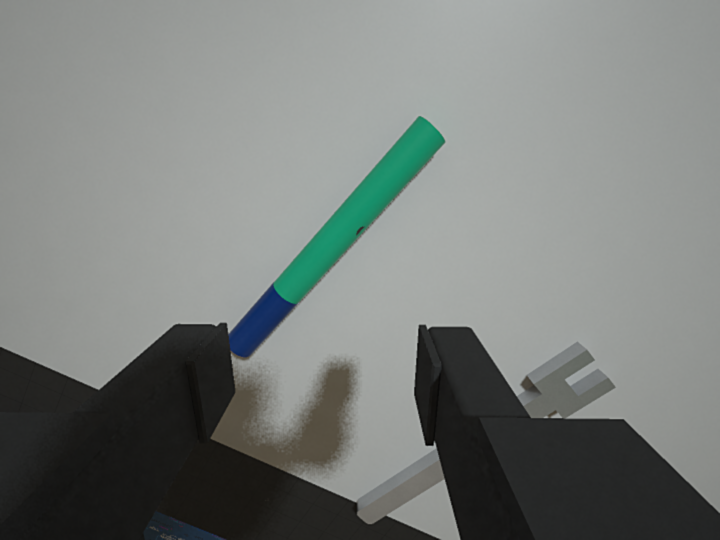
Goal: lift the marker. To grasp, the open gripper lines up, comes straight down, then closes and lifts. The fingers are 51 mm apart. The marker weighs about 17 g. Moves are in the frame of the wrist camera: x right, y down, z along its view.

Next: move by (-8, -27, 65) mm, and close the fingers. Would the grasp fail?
Yes

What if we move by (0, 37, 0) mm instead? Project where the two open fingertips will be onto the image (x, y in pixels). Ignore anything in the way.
(232, 490) and (415, 492)

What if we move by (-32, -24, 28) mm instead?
(172, 272) and (314, 273)

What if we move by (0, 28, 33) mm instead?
(265, 408) and (401, 410)

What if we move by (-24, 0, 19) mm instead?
(182, 343) and (334, 345)

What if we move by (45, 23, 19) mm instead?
(388, 410) and (541, 412)

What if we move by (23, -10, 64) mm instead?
(334, 301) and (443, 302)

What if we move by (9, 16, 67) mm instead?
(304, 354) and (411, 355)

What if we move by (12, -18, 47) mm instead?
(302, 284) and (425, 286)
